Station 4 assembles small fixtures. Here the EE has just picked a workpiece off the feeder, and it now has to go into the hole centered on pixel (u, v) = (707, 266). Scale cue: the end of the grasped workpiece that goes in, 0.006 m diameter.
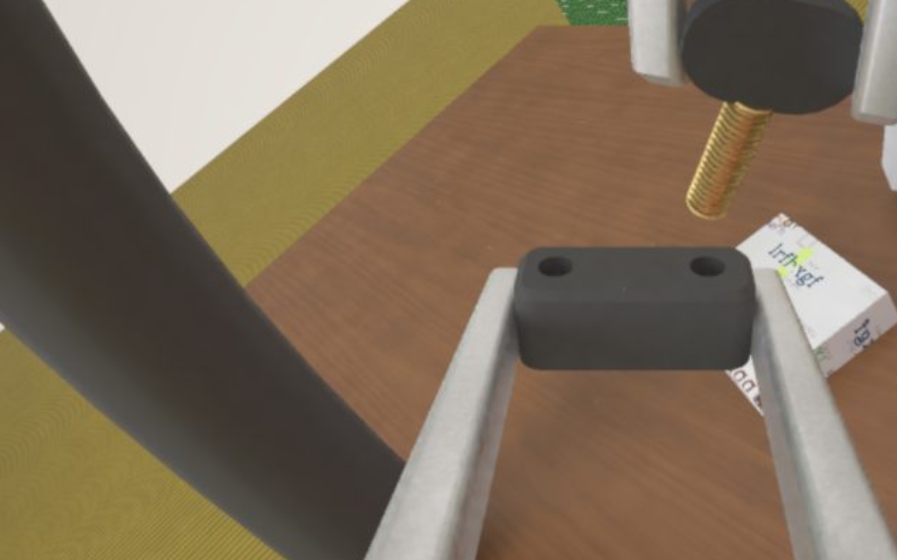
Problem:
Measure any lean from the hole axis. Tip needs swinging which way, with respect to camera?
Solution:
Toward the camera.

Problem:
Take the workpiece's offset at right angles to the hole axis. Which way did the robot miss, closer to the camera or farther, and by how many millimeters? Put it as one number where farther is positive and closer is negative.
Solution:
-27 mm

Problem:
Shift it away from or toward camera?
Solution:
Away

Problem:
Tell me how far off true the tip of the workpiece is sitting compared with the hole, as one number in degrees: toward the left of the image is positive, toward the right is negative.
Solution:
14.9°
